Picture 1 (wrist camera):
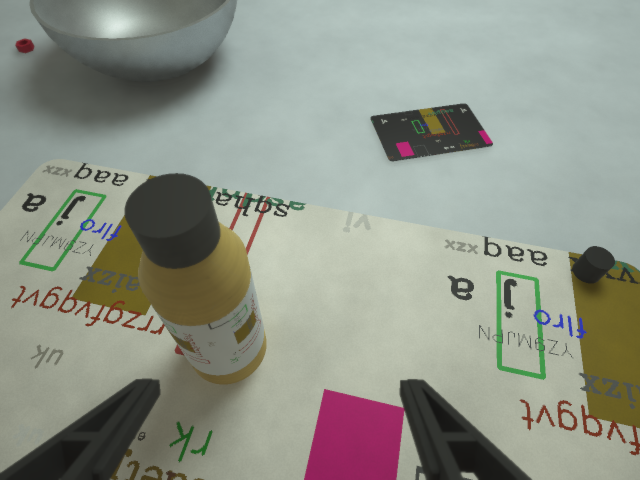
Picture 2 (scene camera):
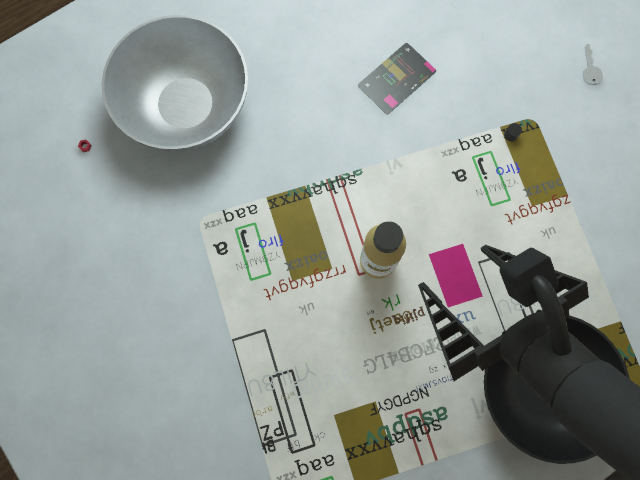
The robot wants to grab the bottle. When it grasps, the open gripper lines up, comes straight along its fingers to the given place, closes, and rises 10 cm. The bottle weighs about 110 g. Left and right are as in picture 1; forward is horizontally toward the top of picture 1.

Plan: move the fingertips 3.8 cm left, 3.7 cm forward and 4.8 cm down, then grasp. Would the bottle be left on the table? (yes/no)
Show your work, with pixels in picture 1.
Open fingertips: [120, 333] and [279, 333]
Their height above the table: 6.2 cm
Way in: clear.
The fingers overlap it by 0.4 cm from their tips.
They only catch its edge, so the first finger pushes it aside.
Answer: yes
